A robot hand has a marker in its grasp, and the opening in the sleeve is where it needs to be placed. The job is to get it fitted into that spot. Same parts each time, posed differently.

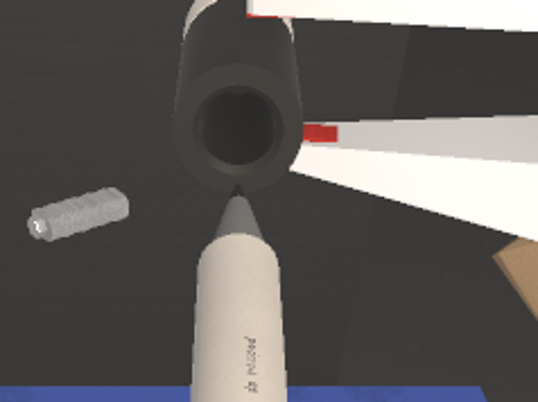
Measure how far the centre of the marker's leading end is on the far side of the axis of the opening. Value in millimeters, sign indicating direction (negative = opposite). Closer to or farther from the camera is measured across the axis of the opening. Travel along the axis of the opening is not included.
-0.3
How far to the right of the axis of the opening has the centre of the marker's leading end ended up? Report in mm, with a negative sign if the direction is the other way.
0.0
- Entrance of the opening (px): (238, 131)
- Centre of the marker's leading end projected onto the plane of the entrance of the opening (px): (238, 130)
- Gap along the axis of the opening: 25.4 mm

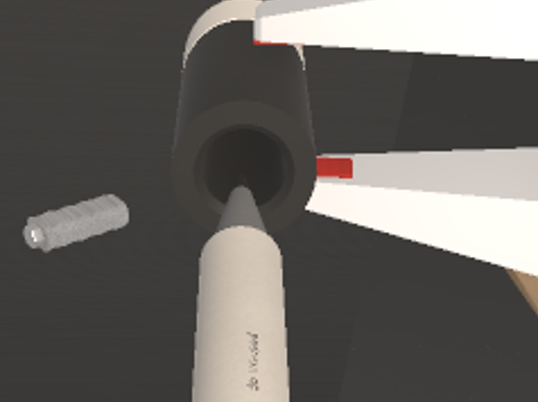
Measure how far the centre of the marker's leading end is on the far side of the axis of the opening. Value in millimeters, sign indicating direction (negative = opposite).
0.0
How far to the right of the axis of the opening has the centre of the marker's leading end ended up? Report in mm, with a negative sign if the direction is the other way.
-0.6
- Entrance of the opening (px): (244, 174)
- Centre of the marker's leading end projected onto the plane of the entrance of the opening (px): (241, 174)
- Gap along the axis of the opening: 1.4 mm

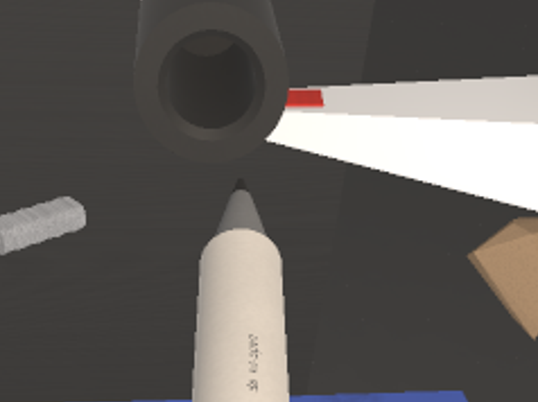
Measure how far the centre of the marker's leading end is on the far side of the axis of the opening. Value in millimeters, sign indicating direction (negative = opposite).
16.8
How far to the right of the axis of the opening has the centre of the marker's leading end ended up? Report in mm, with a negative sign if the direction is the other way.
3.5
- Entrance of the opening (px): (211, 87)
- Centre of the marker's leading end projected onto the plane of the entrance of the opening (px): (240, 175)
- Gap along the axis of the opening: 2.5 mm
